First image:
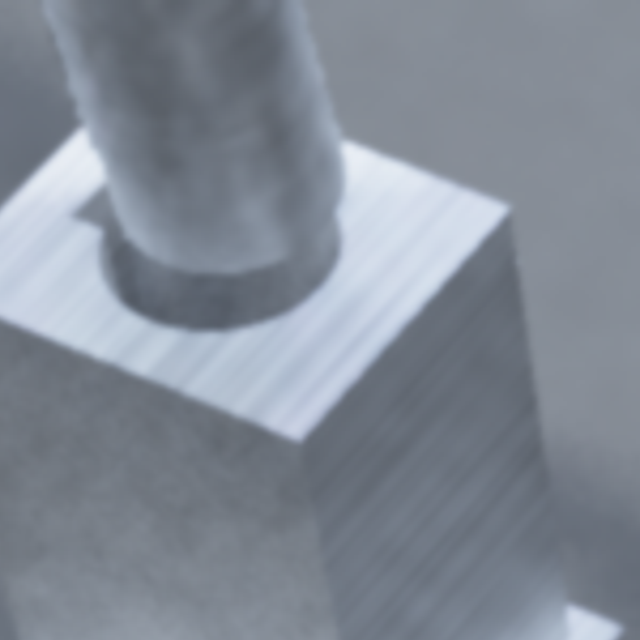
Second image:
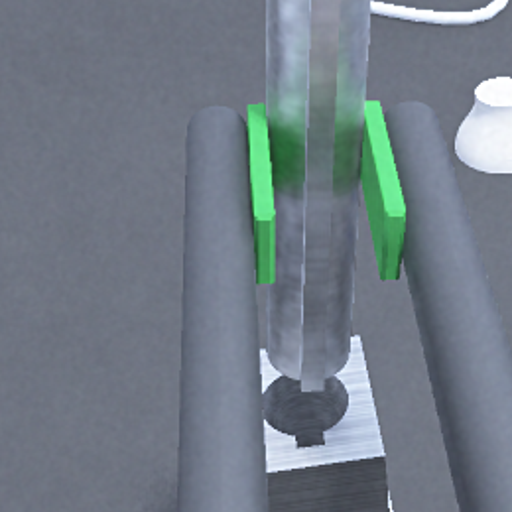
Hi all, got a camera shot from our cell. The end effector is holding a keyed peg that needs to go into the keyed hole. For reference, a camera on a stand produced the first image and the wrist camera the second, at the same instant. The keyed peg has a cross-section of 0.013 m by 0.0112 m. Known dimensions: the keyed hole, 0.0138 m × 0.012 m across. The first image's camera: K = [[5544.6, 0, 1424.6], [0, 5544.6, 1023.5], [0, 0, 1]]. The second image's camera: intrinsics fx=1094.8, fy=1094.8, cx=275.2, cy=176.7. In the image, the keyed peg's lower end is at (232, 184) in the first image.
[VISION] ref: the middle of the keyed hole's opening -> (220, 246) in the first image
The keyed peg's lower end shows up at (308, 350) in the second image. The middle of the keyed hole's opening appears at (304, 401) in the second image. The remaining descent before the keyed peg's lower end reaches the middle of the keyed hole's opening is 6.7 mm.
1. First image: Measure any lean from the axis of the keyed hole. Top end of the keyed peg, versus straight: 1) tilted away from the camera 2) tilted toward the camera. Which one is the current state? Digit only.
2

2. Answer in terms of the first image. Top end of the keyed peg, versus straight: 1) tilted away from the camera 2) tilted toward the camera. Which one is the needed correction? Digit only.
1

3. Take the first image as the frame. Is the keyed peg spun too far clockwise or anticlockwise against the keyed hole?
clockwise

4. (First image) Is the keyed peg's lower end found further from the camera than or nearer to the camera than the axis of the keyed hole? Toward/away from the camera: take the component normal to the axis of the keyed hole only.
Nearer

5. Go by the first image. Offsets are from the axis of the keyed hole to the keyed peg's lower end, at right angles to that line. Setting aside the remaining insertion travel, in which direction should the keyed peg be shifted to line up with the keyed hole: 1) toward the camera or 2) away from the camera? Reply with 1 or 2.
2

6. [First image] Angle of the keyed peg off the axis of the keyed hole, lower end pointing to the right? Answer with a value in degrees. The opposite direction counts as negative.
5
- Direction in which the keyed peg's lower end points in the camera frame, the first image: [0.03, 0.53, 0.85]
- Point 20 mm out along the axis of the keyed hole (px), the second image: (288, 292)
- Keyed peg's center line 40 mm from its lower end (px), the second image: (315, 95)
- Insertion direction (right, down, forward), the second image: [0.11, 0.80, 0.59]
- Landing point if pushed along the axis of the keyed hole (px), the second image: (312, 384)
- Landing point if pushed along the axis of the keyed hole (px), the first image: (251, 284)

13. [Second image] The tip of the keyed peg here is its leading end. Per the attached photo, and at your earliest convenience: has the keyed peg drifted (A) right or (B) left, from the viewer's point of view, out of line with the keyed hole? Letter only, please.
A

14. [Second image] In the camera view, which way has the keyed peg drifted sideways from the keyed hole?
To the right
